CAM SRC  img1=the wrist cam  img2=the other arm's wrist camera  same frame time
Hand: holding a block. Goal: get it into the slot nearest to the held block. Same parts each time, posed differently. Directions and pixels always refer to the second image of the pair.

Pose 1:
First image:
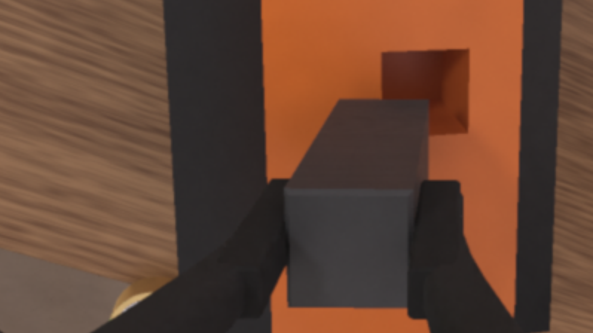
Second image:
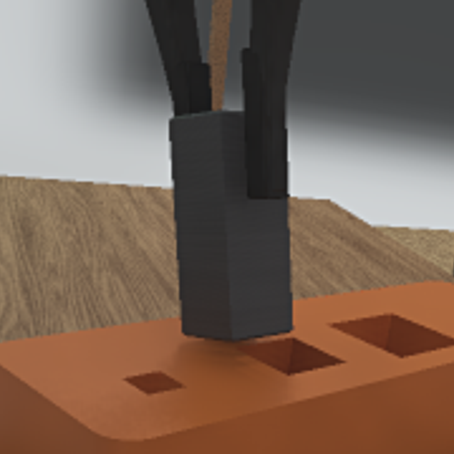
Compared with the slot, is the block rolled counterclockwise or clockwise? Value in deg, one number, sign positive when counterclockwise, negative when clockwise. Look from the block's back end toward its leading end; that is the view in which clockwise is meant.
0

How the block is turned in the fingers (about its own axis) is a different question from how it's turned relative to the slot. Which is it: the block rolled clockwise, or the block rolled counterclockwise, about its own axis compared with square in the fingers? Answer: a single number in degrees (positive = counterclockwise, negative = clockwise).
0
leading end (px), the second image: (237, 334)
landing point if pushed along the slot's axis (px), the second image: (236, 347)
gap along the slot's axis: 3.9 mm

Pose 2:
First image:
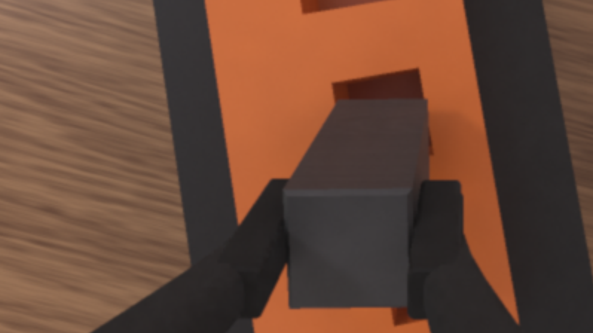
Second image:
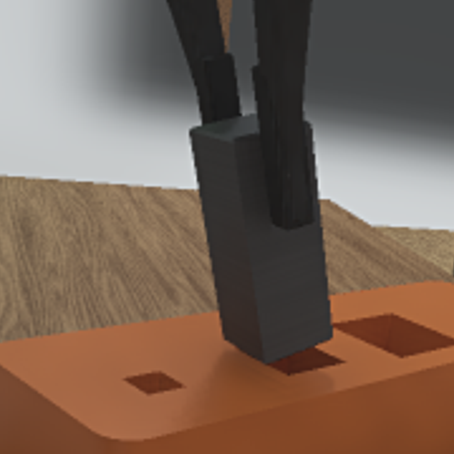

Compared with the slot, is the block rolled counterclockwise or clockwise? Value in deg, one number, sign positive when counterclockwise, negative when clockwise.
-9

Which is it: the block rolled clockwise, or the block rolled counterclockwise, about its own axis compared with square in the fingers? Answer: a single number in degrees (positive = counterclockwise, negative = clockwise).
1
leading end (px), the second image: (278, 341)
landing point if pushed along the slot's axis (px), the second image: (276, 358)
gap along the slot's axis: 5.0 mm

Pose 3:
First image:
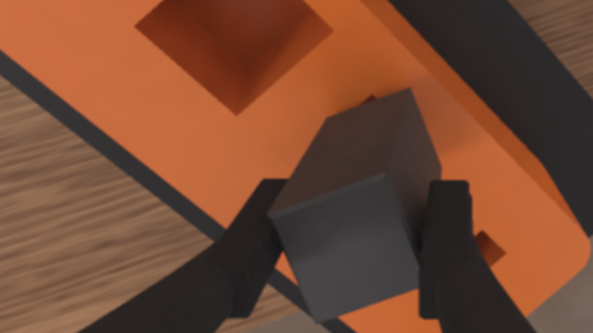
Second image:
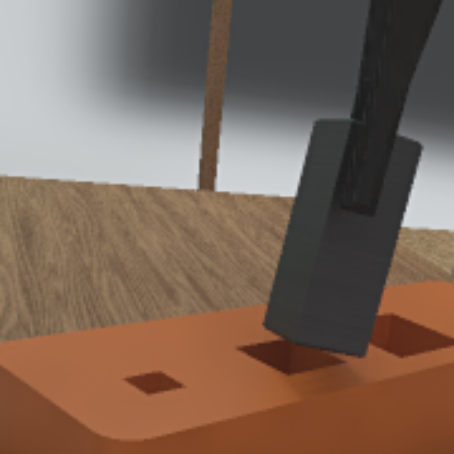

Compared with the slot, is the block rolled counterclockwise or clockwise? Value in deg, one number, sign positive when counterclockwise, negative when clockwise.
-20

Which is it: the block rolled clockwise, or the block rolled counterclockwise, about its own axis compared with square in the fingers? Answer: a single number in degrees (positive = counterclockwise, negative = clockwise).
21
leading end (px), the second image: (312, 343)
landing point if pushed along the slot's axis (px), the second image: (309, 361)
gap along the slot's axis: 5.5 mm

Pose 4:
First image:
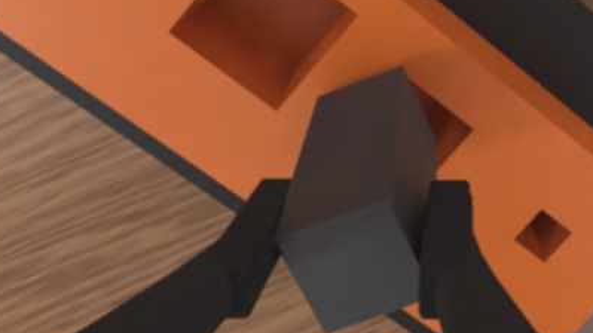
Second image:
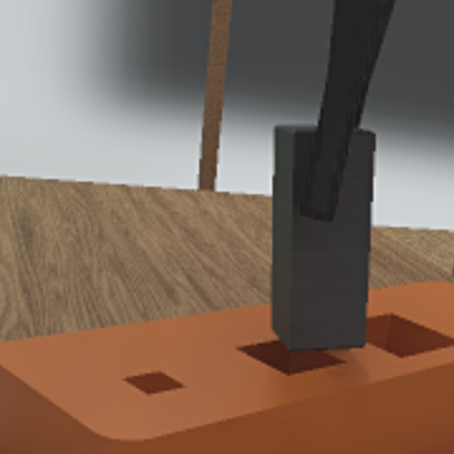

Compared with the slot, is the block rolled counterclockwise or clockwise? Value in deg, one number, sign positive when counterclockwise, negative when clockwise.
-28

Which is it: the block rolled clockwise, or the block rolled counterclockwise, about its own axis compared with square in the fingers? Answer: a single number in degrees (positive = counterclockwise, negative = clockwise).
21
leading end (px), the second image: (316, 339)
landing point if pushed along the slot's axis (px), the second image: (315, 349)
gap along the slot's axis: 3.0 mm

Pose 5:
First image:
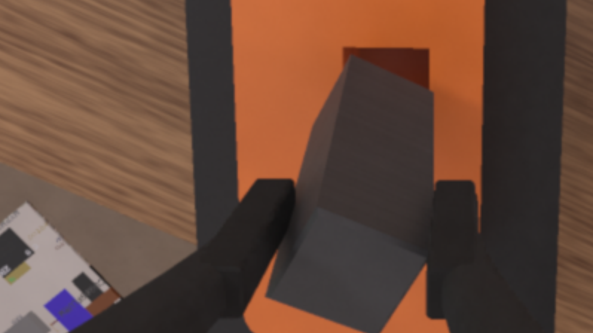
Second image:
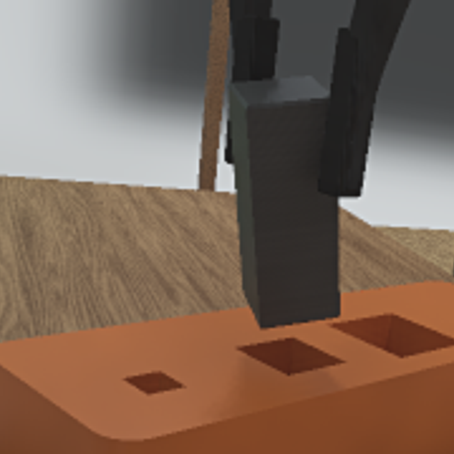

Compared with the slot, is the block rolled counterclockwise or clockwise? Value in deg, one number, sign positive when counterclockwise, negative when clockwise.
-28

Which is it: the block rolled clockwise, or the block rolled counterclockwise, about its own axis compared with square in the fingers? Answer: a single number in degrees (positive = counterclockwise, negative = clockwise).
-28
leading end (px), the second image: (290, 306)
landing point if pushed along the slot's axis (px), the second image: (284, 353)
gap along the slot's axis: 13.9 mm
